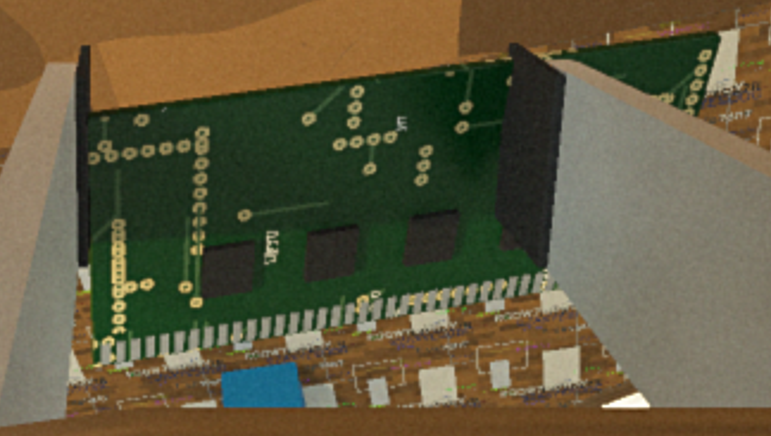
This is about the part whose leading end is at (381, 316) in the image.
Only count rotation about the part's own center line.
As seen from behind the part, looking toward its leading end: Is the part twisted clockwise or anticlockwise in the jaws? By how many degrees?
13.2° anticlockwise
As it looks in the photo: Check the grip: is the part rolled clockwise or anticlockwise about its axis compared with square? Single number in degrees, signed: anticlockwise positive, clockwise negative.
13.2
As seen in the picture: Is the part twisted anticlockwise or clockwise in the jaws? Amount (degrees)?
13.2° anticlockwise
